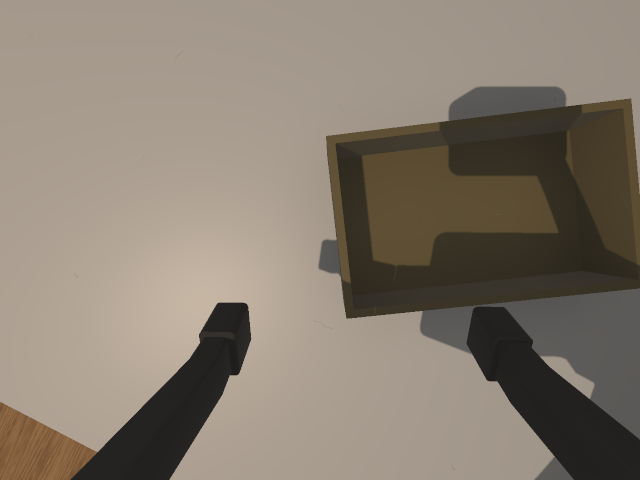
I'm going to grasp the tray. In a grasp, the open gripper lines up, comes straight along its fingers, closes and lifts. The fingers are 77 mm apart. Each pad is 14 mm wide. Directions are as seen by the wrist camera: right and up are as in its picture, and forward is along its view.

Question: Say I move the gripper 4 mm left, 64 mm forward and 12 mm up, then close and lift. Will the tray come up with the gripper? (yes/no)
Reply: no
